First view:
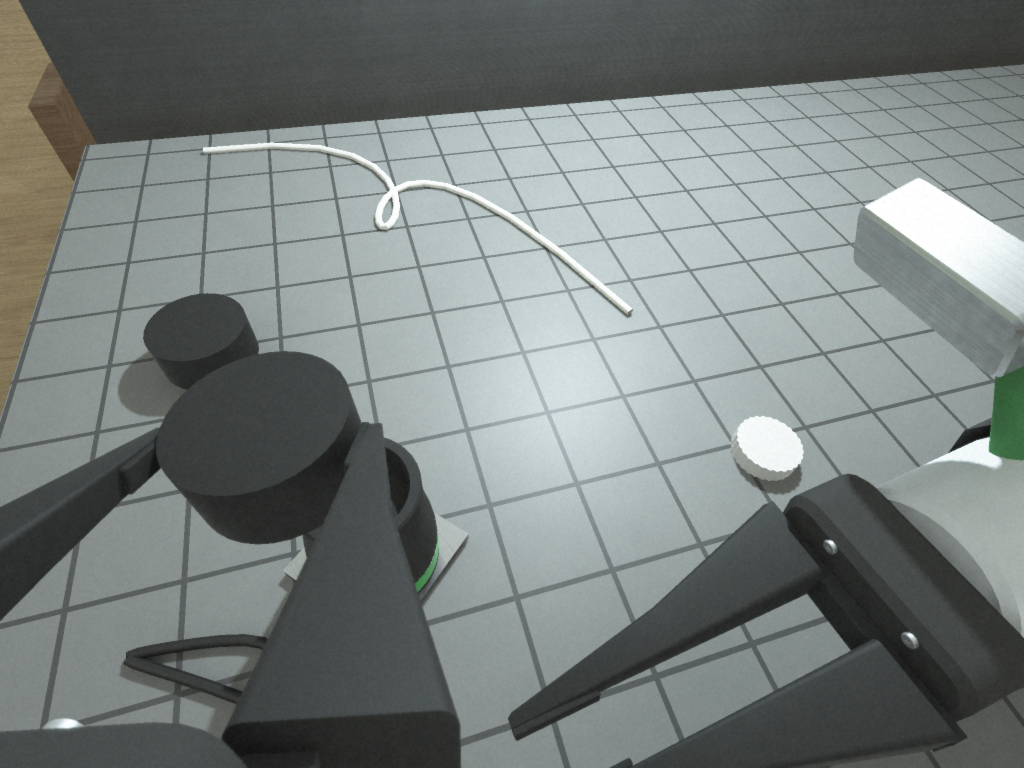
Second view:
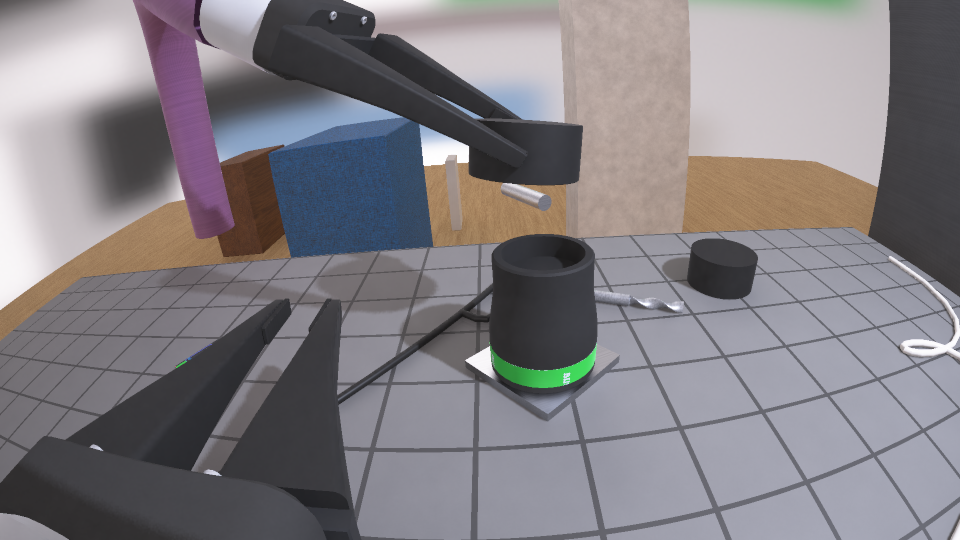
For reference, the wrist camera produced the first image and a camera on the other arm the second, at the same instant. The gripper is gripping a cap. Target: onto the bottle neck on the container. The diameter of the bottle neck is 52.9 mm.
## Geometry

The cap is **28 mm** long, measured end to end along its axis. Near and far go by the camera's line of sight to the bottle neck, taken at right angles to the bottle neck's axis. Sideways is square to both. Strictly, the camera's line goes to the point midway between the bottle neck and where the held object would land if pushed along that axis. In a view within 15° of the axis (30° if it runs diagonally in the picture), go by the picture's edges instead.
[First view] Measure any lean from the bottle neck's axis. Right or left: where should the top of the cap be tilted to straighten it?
right
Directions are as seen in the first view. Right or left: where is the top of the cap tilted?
left
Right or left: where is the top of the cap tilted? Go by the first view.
left
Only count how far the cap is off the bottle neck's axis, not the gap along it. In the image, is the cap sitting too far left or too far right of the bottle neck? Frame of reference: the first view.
Left
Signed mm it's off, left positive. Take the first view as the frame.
20 mm
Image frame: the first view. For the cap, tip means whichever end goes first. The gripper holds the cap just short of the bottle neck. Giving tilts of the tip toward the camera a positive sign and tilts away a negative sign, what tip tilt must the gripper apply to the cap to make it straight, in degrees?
-7°
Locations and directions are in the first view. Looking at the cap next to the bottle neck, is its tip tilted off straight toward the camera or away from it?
Its tip is tilted off toward the camera.
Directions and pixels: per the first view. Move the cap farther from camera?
Yes
